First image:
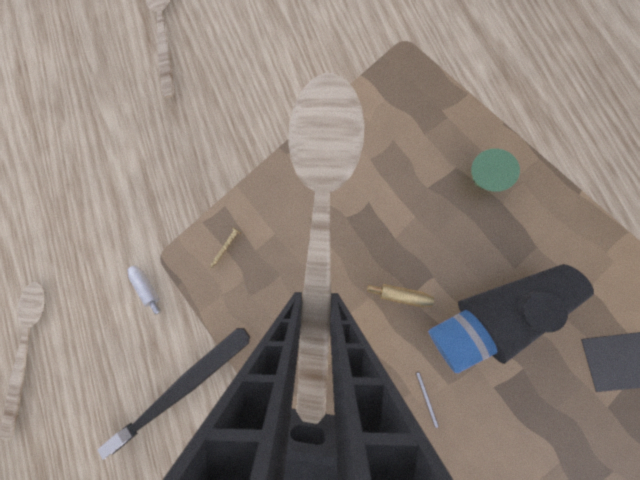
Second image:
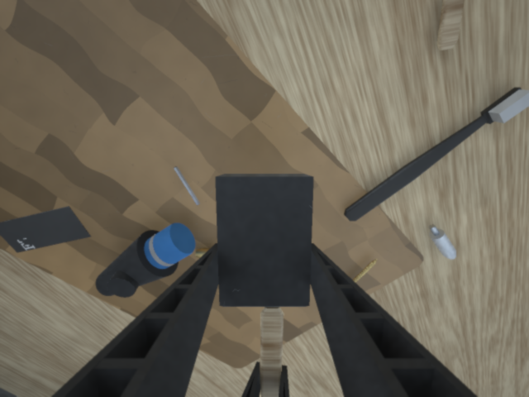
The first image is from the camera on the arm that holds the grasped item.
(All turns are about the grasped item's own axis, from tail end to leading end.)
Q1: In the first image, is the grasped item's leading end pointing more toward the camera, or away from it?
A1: Away

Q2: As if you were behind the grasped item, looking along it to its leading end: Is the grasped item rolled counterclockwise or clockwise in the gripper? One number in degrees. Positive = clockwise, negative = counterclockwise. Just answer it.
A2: 9

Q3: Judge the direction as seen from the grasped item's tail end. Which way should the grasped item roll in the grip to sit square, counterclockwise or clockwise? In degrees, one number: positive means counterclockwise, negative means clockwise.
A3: 9
